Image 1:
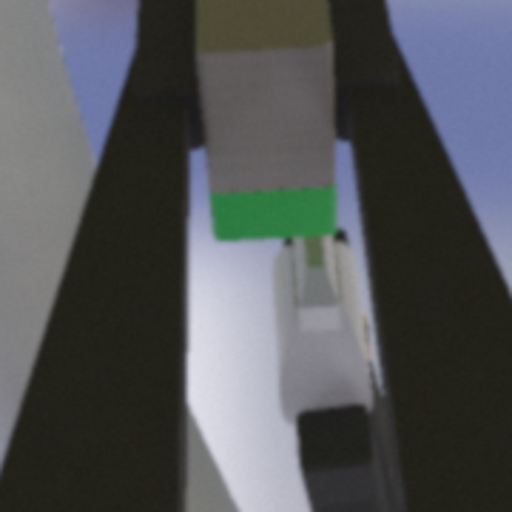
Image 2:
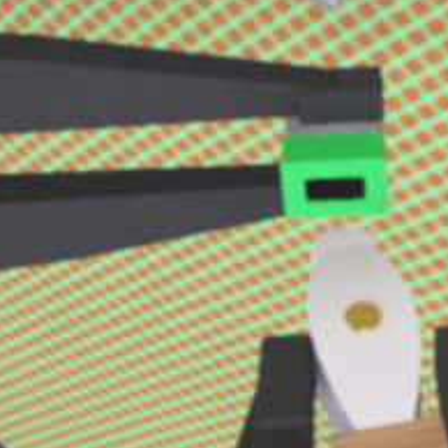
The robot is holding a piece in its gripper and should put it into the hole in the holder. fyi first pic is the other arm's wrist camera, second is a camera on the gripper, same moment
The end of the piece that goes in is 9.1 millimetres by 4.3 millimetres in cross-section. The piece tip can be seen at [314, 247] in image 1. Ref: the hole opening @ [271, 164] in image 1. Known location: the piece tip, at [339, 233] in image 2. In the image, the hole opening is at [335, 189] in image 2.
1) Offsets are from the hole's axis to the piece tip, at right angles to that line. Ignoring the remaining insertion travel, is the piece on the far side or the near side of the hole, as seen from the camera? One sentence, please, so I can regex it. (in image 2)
It is on the near side.
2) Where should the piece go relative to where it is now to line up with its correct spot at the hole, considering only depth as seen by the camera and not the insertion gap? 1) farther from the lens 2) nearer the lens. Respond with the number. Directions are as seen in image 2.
1
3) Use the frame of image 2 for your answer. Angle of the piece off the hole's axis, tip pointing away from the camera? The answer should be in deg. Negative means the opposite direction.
2
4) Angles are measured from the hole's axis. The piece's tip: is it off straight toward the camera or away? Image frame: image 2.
Away, by 2°.
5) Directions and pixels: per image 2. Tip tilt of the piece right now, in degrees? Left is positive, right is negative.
+9°
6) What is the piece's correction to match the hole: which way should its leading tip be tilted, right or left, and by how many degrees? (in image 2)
Right, 9 degrees
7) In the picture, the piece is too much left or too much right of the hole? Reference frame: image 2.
Too much right
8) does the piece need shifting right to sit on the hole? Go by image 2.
no
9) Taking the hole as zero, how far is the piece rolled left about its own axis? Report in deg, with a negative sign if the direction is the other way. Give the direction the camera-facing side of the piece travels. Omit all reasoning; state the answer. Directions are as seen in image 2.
0
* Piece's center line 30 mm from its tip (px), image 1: [323, 376]
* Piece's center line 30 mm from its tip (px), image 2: [378, 407]
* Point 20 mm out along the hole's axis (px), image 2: [334, 285]
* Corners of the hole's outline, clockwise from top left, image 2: [303, 178], [365, 176], [366, 199], [306, 202]
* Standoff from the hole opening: 1.4 cm
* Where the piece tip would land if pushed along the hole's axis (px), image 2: [339, 169]
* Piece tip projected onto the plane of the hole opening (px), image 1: [310, 154]
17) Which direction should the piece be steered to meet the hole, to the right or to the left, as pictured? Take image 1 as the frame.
It should be steered to the left.
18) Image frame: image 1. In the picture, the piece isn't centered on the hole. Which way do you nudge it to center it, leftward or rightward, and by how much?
Leftward, 4 mm
